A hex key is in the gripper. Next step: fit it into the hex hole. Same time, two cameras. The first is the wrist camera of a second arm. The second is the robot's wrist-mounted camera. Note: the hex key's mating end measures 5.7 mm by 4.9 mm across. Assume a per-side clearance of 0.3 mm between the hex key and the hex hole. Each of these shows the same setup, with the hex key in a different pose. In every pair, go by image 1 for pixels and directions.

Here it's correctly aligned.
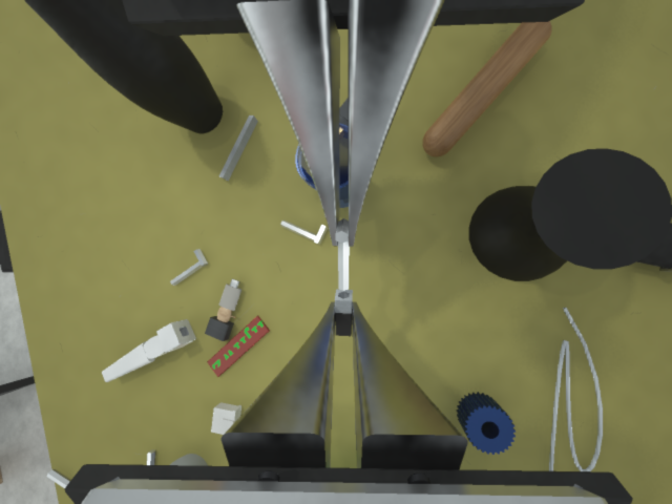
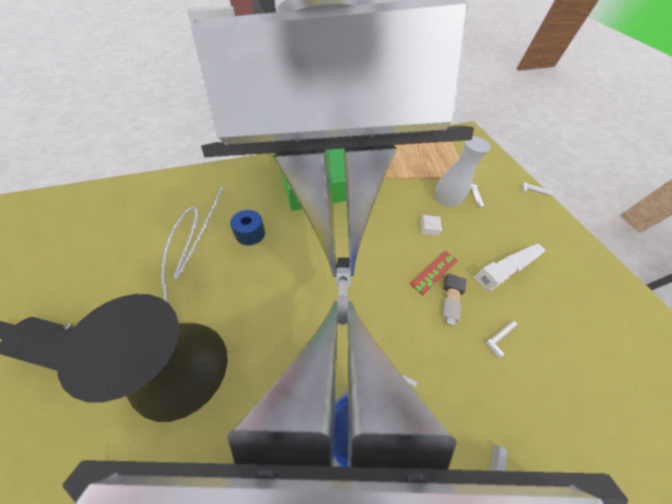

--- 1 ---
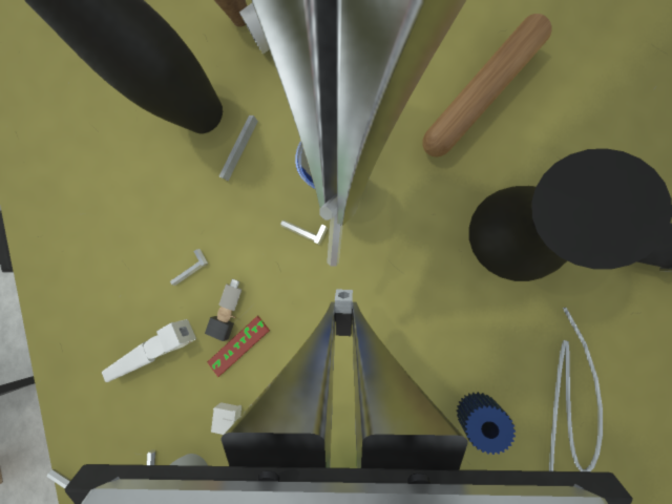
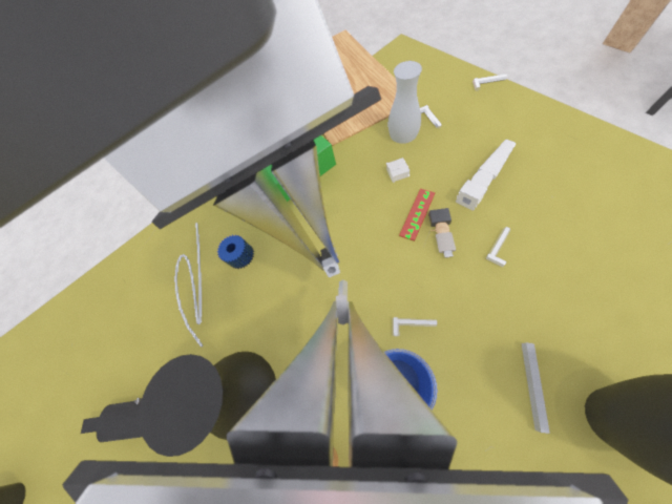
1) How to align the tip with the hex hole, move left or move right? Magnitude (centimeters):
Right, 0.51 cm
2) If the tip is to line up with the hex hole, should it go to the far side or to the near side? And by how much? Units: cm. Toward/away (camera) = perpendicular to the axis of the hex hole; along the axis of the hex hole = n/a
Near side, 0.04 cm

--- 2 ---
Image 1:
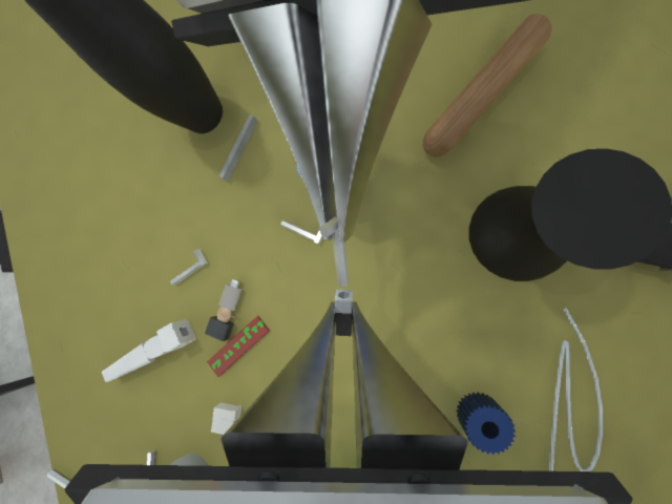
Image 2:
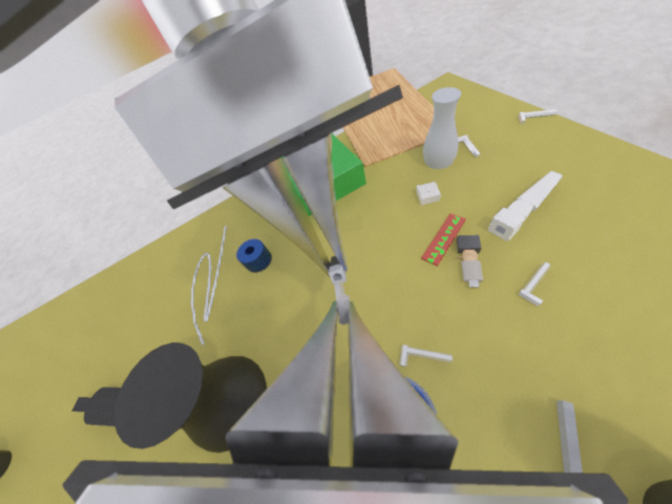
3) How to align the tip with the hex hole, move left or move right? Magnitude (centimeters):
0.00 cm
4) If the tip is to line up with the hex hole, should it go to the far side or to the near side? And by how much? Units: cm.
Near side, 0.15 cm

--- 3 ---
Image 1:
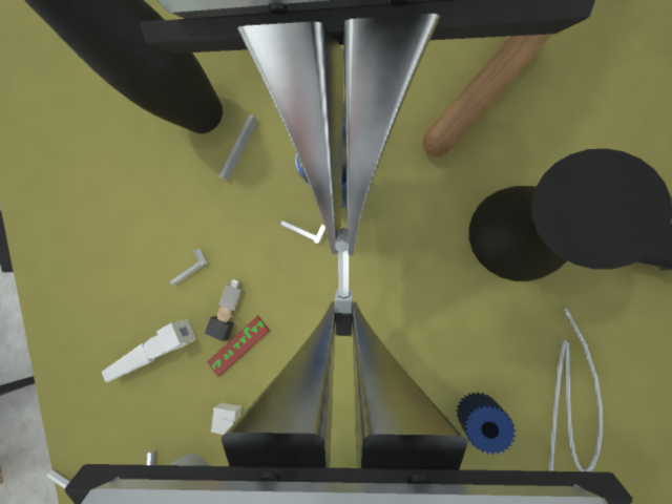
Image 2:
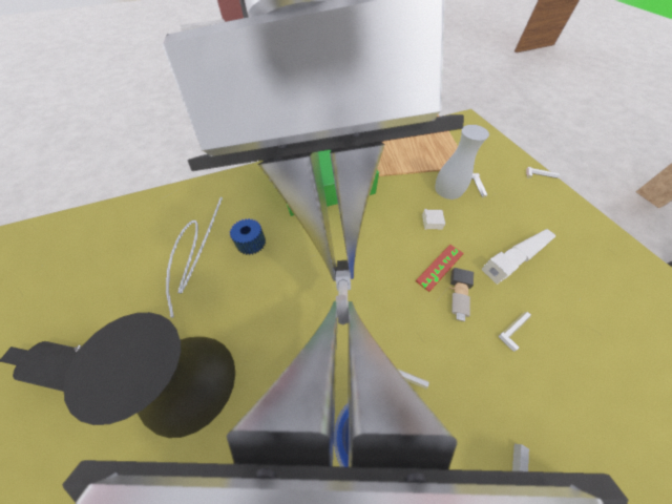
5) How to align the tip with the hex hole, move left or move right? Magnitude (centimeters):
0.00 cm
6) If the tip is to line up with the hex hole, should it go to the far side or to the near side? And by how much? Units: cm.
0.00 cm

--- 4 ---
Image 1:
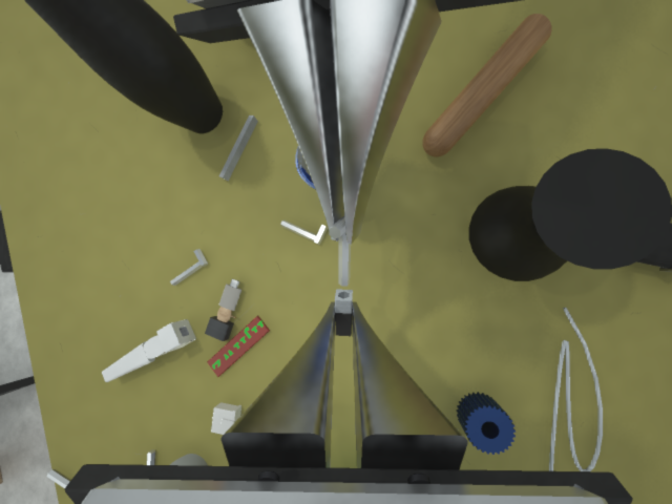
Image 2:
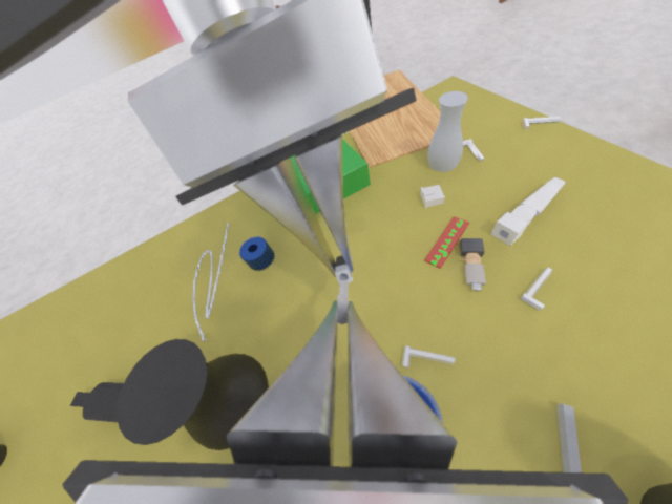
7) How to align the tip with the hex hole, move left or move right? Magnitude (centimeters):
Left, 0.02 cm
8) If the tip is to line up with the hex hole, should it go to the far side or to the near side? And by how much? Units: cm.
Near side, 0.15 cm

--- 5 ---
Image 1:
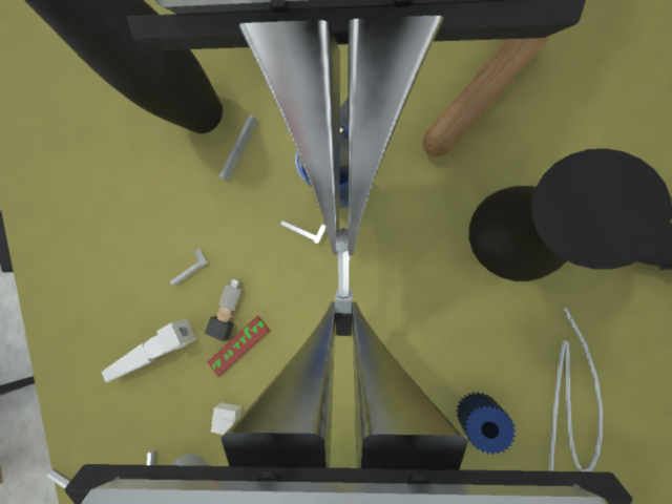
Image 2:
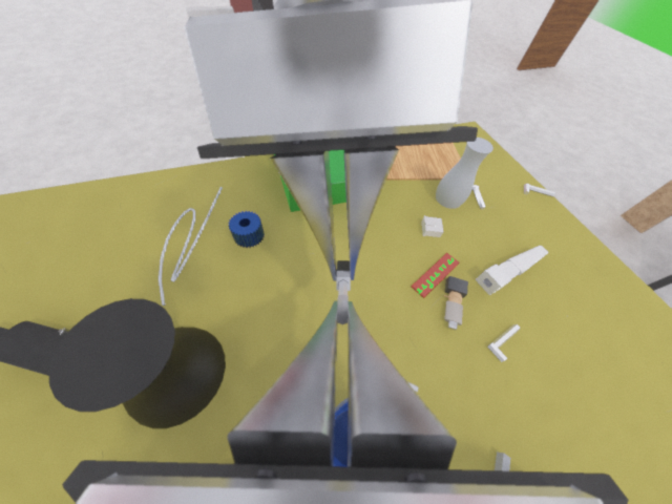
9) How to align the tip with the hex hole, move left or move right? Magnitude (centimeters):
0.00 cm
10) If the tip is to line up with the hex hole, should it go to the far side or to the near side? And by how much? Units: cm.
Far side, 0.02 cm
